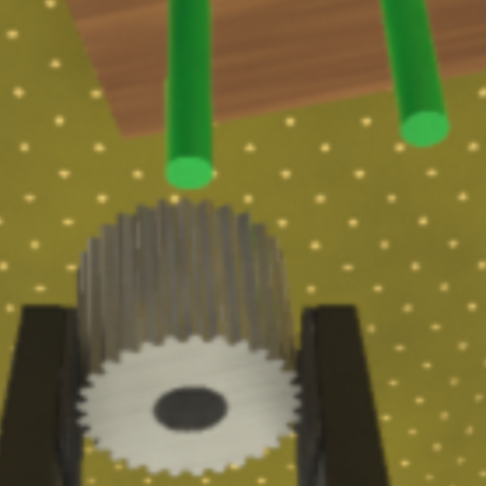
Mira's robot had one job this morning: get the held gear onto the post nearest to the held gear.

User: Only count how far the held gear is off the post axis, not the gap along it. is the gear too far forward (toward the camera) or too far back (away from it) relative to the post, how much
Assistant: too far forward, 6.1 mm
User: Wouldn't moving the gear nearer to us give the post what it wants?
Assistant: No
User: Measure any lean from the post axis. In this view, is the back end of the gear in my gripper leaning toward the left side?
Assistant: No
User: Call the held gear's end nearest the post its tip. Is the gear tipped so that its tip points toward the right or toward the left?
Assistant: Its tip points toward the left.
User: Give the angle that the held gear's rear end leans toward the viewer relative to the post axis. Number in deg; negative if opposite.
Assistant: +5
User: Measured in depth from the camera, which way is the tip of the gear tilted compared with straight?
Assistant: Away from the camera
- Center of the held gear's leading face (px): (181, 272)
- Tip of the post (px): (189, 173)
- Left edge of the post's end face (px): (165, 173)
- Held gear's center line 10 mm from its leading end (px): (186, 343)
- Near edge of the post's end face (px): (189, 156)
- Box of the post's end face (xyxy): [165, 156, 213, 189]
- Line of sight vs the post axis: 47°
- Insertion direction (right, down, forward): [0.00, -0.62, 0.78]
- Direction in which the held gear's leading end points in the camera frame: [-0.05, -0.55, 0.83]
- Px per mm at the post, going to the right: 8.4
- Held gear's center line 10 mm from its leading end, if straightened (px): (180, 348)
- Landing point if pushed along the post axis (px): (181, 137)
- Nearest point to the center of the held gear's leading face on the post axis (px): (189, 307)
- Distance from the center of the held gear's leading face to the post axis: 0.61 cm
